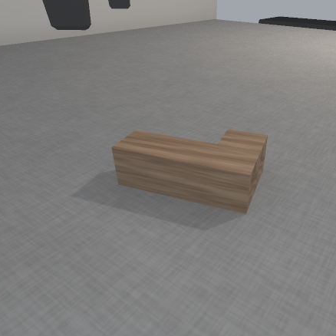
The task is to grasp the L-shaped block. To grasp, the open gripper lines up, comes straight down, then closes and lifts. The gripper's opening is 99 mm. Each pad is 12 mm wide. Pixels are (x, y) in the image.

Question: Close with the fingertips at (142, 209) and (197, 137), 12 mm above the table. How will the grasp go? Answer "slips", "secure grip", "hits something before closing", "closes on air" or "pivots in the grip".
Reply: secure grip
